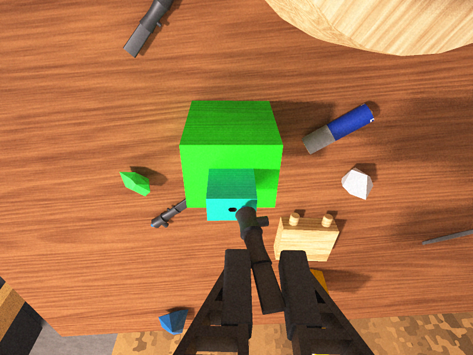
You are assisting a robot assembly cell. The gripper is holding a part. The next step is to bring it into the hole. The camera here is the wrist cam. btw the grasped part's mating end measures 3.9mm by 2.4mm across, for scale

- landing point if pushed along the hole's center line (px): (243, 206)
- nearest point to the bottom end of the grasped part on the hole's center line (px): (232, 210)
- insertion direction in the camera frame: [-0.02, -0.60, 0.80]
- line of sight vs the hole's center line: 43 degrees

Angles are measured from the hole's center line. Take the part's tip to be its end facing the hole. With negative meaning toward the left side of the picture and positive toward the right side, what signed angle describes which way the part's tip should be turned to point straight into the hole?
+9°

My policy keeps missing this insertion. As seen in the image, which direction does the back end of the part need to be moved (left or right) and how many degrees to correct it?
Left, 9 degrees

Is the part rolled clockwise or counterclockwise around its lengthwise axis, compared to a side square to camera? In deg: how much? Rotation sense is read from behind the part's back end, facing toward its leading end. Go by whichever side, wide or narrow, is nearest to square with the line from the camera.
Unclear from this view: somewhere between 25 degrees clockwise and 16 degrees counterclockwise. A closer look or another angle would help.
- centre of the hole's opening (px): (232, 209)
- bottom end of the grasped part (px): (243, 207)
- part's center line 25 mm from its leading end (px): (255, 245)
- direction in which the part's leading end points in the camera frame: [-0.17, -0.58, 0.80]

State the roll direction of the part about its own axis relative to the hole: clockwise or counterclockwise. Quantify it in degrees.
Unclear from this view: probably between 13 degrees clockwise and 29 degrees counterclockwise. I'd look again from closer, or from another side.
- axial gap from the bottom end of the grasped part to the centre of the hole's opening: 0.4 mm

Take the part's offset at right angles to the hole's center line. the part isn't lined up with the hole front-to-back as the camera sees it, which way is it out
forward, toward the camera

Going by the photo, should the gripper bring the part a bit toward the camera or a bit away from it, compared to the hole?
A bit away from the camera, 1.7 mm.

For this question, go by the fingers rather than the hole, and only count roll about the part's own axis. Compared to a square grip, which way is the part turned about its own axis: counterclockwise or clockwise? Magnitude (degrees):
Can't tell exactly from this view: somewhere between 19 degrees clockwise and 23 degrees counterclockwise. A closer look or another angle would help.
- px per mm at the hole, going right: 2.0

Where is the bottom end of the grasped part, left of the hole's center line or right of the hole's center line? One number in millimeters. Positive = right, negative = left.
5.6

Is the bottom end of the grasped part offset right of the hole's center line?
yes
